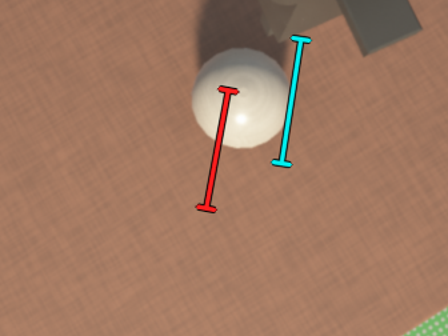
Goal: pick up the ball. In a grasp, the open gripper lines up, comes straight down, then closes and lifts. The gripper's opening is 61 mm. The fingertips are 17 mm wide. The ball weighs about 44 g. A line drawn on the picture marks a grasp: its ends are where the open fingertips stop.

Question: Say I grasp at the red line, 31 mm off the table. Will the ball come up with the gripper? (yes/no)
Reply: no
